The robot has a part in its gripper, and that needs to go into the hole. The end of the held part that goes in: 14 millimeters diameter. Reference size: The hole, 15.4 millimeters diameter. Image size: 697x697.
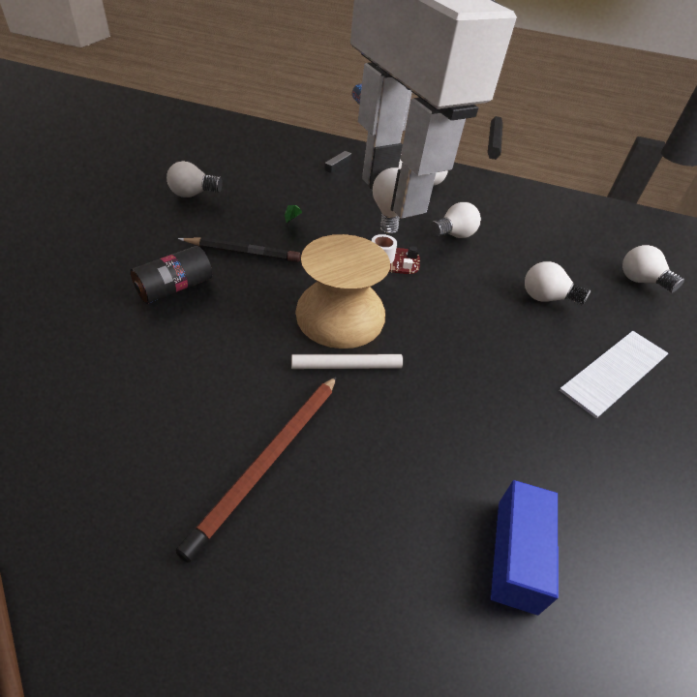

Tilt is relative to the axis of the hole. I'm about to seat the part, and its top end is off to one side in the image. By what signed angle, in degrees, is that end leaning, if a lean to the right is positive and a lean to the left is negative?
-3.1°
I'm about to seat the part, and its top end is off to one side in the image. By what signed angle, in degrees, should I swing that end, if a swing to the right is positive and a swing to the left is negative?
3.1°
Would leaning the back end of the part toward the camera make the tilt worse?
No
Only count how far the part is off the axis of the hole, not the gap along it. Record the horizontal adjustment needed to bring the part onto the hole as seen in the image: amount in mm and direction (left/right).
2 mm left
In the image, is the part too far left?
No
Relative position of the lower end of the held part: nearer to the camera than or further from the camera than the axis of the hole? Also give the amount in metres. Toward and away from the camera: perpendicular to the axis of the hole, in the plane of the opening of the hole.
Nearer, 0.004 m
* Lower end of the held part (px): [389, 229]
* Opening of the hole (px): [384, 241]
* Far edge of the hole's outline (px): [385, 236]
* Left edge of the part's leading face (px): [380, 228]
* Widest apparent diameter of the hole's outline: 19 px
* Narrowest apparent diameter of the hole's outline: 11 px
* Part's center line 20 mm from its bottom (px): [391, 205]
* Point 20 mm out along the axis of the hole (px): [387, 220]
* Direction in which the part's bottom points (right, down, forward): [-0.04, 0.74, 0.67]
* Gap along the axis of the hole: 0.014 m
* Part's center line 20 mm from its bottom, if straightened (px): [393, 206]
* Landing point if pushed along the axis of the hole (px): [386, 244]
